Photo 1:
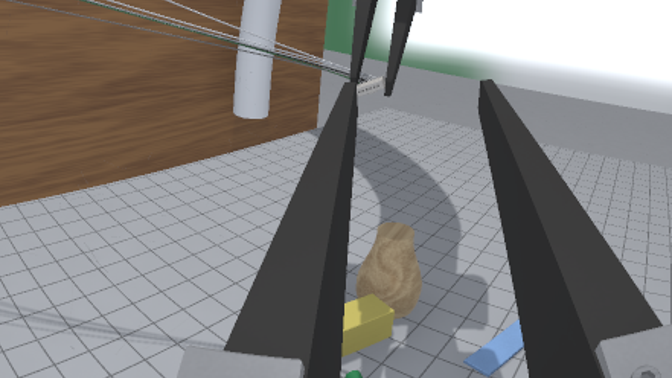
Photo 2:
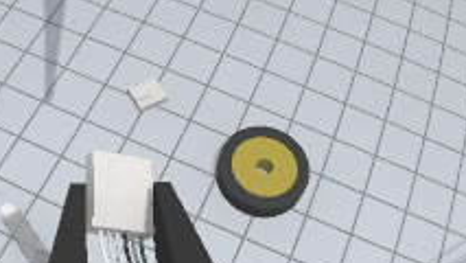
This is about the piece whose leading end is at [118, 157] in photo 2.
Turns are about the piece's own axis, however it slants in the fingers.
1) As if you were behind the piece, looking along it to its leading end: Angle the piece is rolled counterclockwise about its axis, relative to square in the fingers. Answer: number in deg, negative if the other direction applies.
-25
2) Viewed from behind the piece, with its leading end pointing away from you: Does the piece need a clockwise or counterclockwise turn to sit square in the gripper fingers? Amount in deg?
counterclockwise, 25 degrees
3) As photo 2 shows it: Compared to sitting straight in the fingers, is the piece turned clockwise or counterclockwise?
clockwise
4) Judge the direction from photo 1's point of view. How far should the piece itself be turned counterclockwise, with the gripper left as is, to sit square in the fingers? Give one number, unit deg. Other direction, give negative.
-25
